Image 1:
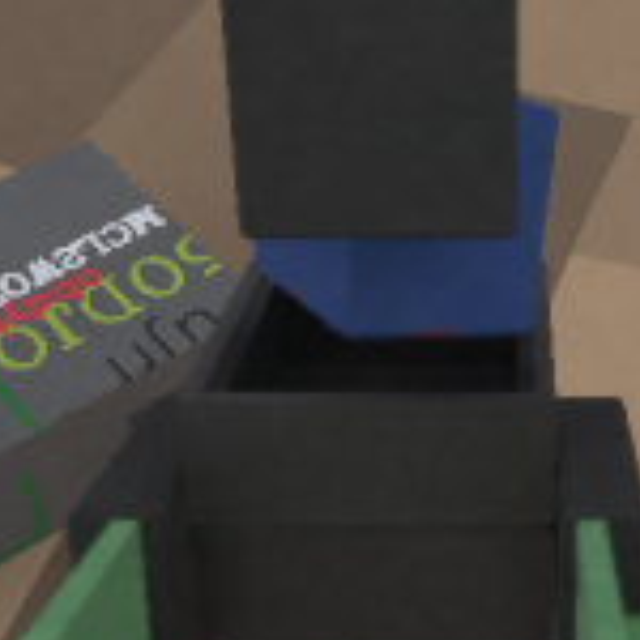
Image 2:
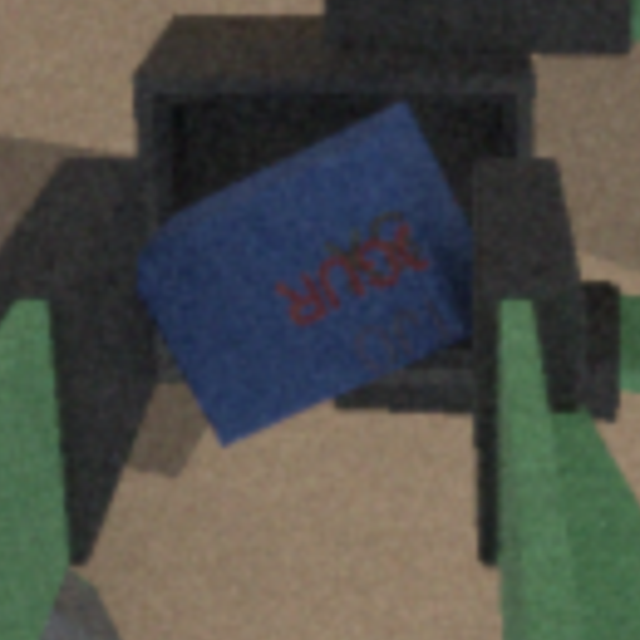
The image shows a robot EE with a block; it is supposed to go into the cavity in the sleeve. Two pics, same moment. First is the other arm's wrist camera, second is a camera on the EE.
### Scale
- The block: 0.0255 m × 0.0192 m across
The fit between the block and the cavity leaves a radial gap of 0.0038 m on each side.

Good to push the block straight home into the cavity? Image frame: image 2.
Not yet. Swing the block's rear end 7° right and 6° farther from the camera, pivoting on its leading end. Twist it 27° clockwise, as seen from its rear end. Then push it straight in.
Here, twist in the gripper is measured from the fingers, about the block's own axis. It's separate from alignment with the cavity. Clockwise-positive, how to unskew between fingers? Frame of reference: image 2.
+27°
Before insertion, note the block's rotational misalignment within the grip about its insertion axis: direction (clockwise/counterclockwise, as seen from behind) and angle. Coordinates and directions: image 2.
Counterclockwise, 27°
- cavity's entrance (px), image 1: (384, 321)
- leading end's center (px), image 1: (385, 302)
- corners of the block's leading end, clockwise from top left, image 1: (260, 272), (417, 272), (521, 335), (346, 338)
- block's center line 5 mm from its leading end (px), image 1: (390, 253)
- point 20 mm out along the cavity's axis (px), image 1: (376, 121)
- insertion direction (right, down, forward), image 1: [0.00, 0.91, 0.42]
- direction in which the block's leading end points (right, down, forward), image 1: [-0.12, 0.94, 0.32]
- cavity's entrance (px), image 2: (336, 235)
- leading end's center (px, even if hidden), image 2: (336, 240)
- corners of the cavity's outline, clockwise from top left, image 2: (166, 108), (501, 107), (499, 356), (180, 355)
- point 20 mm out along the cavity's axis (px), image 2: (322, 314)
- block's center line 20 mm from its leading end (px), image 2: (297, 294)
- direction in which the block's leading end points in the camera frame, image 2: [0.13, -0.20, 0.97]
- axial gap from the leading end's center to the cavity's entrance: 2 mm
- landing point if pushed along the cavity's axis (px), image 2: (338, 233)
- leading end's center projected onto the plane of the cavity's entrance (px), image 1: (386, 321)
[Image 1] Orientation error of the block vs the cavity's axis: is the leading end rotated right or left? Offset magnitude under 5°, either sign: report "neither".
left
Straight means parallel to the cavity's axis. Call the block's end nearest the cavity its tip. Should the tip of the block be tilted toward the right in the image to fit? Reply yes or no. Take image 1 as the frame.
yes
